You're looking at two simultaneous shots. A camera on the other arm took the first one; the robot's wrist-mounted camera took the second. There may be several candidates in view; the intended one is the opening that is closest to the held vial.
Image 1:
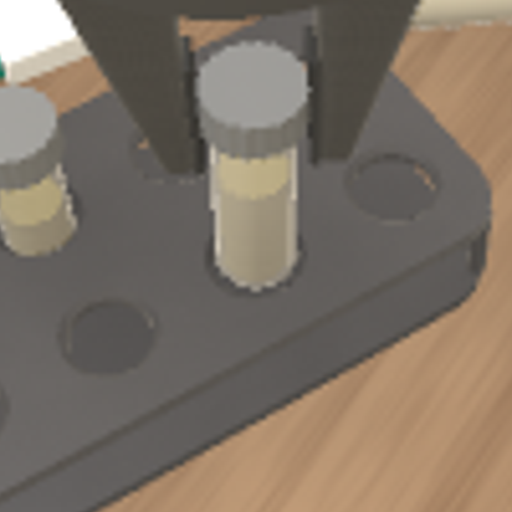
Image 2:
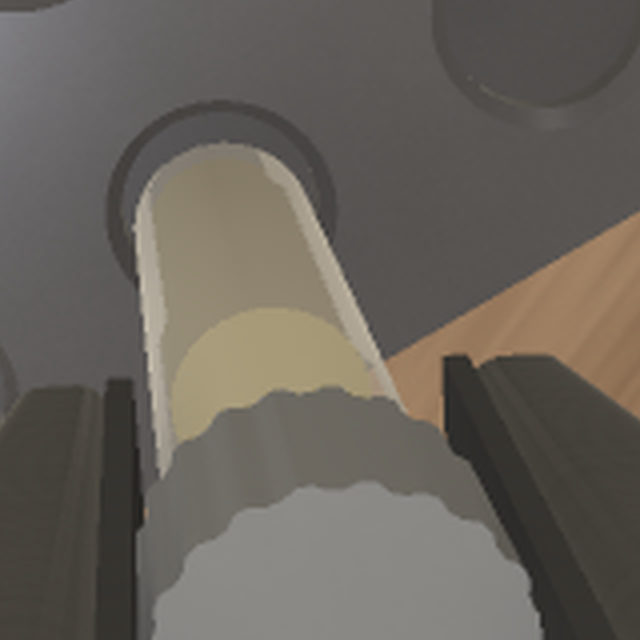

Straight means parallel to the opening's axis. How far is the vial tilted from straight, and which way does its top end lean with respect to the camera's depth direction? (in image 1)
2 degrees, top end toward the camera
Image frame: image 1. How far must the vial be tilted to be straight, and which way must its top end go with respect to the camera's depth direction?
2 degrees, top end away from the camera
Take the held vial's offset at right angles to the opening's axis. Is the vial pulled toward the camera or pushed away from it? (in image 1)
pulled
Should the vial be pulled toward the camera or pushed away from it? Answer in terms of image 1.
pushed
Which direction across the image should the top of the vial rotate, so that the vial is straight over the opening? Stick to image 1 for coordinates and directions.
Left
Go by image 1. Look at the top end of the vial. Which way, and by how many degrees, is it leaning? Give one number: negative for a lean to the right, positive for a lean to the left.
-2°
